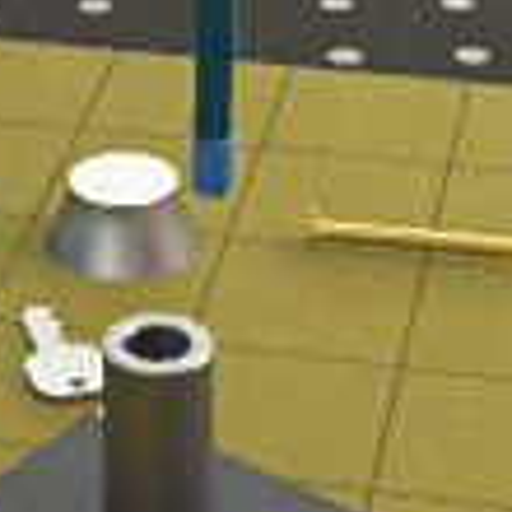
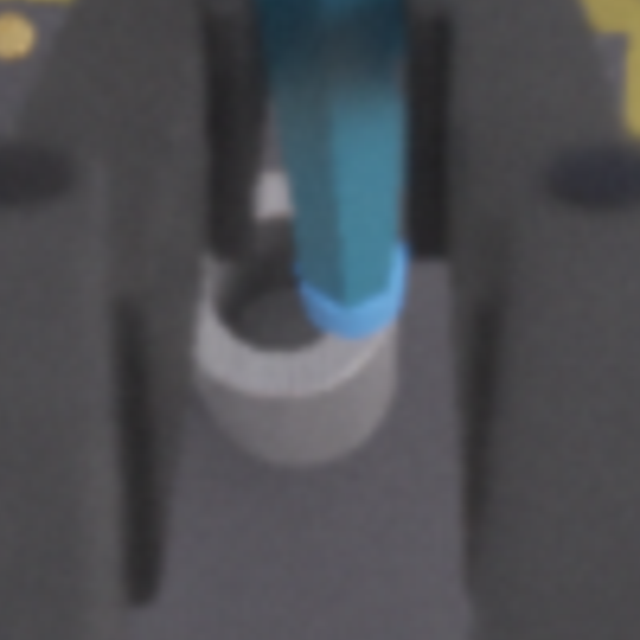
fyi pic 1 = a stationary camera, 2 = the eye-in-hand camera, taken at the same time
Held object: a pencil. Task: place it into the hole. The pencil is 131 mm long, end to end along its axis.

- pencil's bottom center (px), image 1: (212, 190)
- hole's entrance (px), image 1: (157, 342)
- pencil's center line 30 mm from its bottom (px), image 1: (214, 54)
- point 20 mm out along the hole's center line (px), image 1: (157, 256)
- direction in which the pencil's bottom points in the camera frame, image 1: [0.01, 0.91, 0.41]
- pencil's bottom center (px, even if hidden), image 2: (352, 292)
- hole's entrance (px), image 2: (278, 283)
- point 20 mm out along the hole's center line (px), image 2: (268, 238)
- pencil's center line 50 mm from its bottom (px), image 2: (342, 145)
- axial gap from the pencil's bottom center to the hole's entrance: 34 mm
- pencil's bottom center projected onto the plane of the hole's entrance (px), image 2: (357, 362)
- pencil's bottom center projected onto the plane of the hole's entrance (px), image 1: (211, 337)
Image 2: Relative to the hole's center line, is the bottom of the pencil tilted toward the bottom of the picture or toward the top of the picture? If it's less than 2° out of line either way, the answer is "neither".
neither
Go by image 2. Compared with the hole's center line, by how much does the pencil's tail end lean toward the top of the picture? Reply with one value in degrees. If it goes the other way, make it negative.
-1
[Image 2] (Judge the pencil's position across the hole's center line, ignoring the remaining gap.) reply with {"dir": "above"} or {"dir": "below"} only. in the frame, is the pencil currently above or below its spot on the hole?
{"dir": "below"}
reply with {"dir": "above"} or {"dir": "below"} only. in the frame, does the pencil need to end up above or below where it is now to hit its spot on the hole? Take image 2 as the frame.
{"dir": "above"}
